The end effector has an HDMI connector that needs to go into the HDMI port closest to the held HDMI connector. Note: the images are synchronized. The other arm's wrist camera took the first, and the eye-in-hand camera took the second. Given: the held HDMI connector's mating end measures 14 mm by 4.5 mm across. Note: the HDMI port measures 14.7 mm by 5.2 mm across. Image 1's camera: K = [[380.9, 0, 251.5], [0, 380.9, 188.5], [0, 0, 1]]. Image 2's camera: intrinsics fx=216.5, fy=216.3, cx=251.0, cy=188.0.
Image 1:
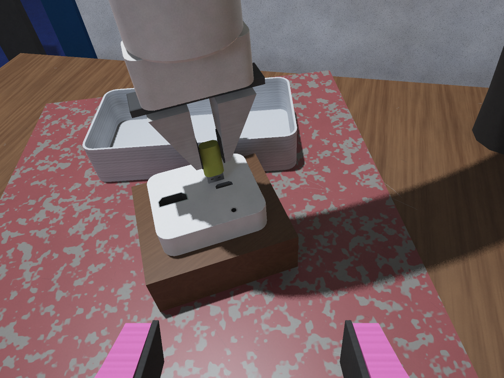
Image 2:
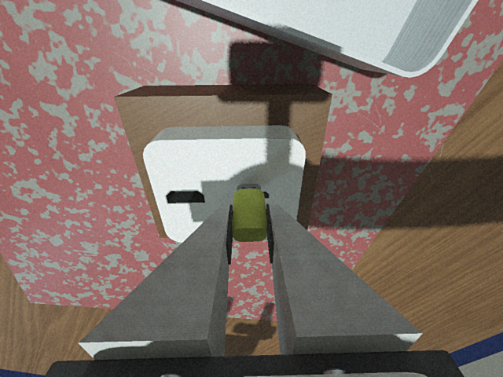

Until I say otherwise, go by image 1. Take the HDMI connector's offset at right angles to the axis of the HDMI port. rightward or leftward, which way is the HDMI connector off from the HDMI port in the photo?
leftward

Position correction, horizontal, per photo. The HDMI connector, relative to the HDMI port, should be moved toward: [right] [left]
Right

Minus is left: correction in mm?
6.0 mm

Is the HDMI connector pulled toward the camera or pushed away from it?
pushed

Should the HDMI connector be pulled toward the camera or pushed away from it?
pulled

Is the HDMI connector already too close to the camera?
No
